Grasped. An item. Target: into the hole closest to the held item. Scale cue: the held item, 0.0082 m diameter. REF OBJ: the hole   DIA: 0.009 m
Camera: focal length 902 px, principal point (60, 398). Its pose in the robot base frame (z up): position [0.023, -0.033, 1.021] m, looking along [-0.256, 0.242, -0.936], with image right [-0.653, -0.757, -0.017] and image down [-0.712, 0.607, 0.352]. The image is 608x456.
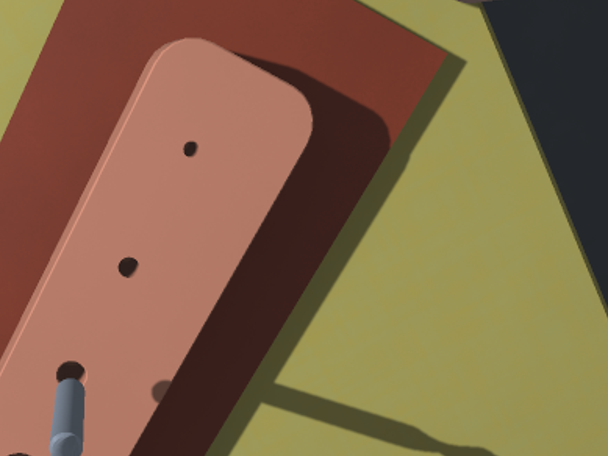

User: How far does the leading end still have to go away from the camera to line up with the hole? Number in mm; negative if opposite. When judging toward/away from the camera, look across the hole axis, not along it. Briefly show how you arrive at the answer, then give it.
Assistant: Leading end at (70, 391), hole at (71, 375)
Gap along the axis ≈ 24.8 mm
Pushed straight in, it lands at (71, 363)
Its miss has a component of 11.8 px towards the camera
Scale that way ≈ 3.04 px/mm
Offset = 11.8 / 3.04 = 3.9 mm
Answer: 3.9
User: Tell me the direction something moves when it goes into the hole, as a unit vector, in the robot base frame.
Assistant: [0.00, 0.00, -1.00]
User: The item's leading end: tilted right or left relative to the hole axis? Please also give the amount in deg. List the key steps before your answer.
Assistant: Leading end at (70, 391)
30 mm back along its center line: (67, 431)
If it were straight, that would be at (69, 431)
The difference has a component of 2.4 px left
At about 3.93 px/mm, that's 2.4 / 3.93 = 0.6 mm
Its rear end leans asin(0.6 / 30) = 1° that way, so its leading end points right
Answer: Right, 1°
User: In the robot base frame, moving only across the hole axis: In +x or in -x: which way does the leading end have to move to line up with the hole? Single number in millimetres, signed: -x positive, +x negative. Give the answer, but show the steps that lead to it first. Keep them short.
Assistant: Move right ≈ 0.3 mm, along [-0.66, -0.75, 0.00]
Move away from the camera ≈ 3.9 mm, along [-0.75, 0.66, 0.00]
x: 0.3 × -0.66 + 3.9 × -0.75 = -3.1 mm
Answer: 3.1
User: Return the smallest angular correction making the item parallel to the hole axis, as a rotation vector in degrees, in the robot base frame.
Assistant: [1, -1, 0]
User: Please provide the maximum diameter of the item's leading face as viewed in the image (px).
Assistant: 23 px
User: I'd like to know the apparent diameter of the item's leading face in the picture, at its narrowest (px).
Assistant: 21 px
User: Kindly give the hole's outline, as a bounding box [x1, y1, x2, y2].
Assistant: [57, 361, 86, 388]
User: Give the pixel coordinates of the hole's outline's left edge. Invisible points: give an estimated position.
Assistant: (57, 375)
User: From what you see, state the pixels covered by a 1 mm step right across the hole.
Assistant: 3.2
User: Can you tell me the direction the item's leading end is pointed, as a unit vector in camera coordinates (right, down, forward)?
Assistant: [0.04, -0.35, 0.94]
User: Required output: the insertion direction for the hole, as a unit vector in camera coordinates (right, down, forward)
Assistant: [0.02, -0.35, 0.94]
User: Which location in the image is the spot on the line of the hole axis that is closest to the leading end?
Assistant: (71, 403)
